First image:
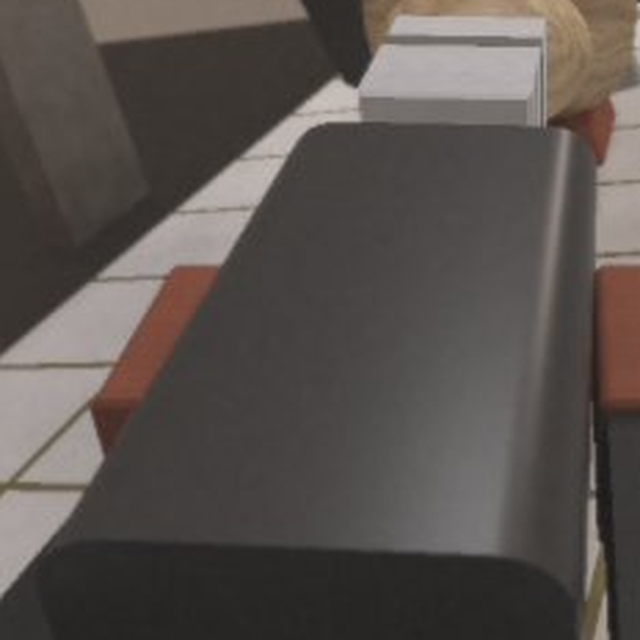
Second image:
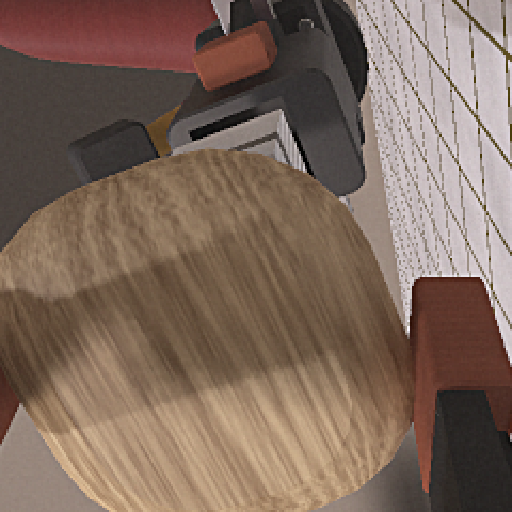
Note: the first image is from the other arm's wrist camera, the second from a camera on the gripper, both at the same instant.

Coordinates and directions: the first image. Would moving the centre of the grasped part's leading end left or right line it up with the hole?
Right

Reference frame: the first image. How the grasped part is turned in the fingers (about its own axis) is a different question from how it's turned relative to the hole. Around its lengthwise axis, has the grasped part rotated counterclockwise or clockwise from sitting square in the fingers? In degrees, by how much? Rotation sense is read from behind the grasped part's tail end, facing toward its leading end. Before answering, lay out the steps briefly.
Across its leading end, its midline runs from x=367, y=170 to x=528, y=174
Square in the fingers, that would run from x=375, y=195 to x=522, y=148
So it's rolled about 21° counterclockwise
=> Counterclockwise, 21°

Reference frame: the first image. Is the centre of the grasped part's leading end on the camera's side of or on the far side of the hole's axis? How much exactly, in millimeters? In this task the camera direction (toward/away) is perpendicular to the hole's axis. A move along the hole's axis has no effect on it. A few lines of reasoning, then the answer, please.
The first image: leading end at x=447, y=172, hole at x=446, y=260
The second image: leading end at x=250, y=177, hole at x=254, y=158
Let g be the gap along the axis, d the offset away from the first image's camera, and s the offset to the right in the first image
s ≈ -2.8 mm
In the first image it looks 11.5 mm out along the axis: 0.57 g - 0.82 d - 0.02 s = 11.5
In the second image it looks 0.1 mm across the axis (right is positive): 0.61 d + 0.79 s = 0.1
Solving: g = 25.5 mm, d = 3.8 mm
=> Far side, 3.8 mm

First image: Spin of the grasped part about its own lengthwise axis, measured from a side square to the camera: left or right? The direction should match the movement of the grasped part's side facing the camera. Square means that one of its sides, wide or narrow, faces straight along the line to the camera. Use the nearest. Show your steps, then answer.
Across its leading end, its midline runs from x=367, y=170 to x=528, y=174
Square to the camera, that would run from x=369, y=148 to x=525, y=196
So it's rolled about 18° left
=> Left

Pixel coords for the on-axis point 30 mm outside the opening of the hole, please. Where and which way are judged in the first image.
x=478, y=139

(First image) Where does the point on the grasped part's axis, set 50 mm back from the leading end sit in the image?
x=489, y=37

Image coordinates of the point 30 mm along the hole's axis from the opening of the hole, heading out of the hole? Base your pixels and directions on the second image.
x=243, y=206

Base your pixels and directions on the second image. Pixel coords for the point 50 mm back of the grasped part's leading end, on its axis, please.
x=223, y=294

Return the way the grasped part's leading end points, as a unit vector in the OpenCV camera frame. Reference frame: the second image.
[-0.02, -0.38, 0.93]

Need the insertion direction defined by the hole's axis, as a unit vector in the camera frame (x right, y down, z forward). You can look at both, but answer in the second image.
[-0.02, -0.38, 0.93]

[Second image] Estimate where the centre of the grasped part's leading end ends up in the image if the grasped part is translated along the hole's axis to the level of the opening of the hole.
x=258, y=140

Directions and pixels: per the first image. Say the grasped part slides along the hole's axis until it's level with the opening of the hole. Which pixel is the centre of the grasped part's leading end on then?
x=415, y=279
